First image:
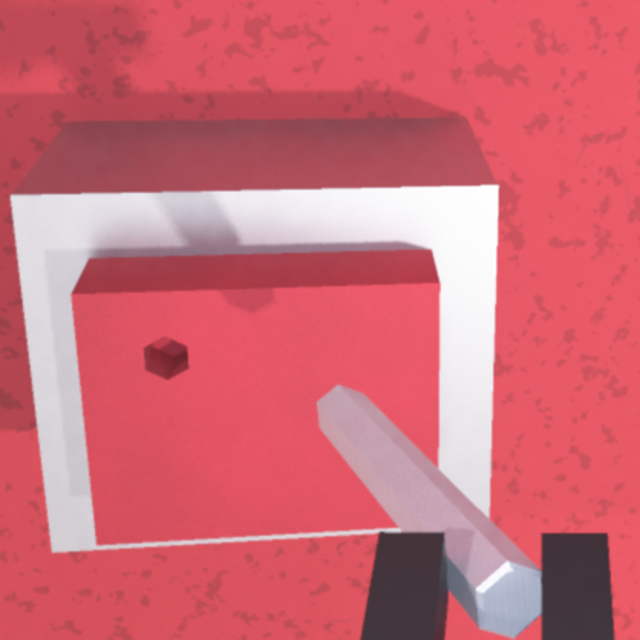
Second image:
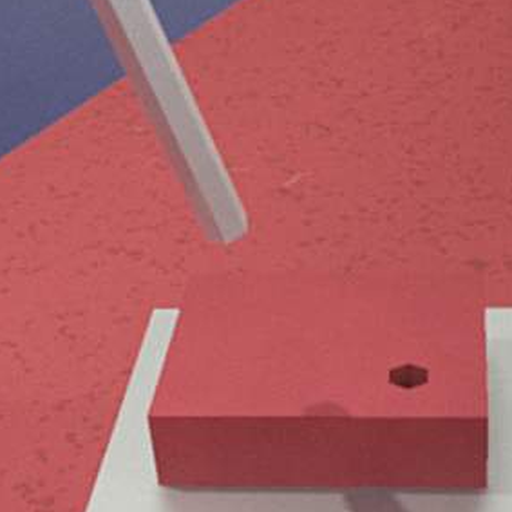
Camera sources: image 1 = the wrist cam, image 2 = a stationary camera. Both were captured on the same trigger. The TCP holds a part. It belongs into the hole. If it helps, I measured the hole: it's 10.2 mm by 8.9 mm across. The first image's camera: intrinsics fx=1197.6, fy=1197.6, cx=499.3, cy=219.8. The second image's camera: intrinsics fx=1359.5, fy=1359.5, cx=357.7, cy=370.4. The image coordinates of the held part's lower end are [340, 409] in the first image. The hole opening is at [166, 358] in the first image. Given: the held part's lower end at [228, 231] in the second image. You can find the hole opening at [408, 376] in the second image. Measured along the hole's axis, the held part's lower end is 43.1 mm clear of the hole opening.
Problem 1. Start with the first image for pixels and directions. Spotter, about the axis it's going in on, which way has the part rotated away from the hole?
Counterclockwise
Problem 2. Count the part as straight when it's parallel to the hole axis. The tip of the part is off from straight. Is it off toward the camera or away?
away
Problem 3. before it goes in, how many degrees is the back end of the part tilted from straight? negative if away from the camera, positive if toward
+14°
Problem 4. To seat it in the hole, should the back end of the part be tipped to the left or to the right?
left
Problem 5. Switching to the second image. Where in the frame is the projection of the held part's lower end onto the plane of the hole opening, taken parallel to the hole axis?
[247, 401]
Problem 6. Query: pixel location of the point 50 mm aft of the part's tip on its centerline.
[131, 24]
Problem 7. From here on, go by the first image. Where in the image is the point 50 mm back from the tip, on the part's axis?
[428, 508]
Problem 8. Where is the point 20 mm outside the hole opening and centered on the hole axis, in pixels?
[153, 404]
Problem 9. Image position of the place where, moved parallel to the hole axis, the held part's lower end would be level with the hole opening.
[337, 310]
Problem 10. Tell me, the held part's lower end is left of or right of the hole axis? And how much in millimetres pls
right, 33 mm
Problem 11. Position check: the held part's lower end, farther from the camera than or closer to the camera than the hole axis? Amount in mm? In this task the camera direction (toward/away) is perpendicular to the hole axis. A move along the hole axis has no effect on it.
closer, 15 mm
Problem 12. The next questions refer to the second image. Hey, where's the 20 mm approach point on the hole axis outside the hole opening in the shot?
[406, 301]
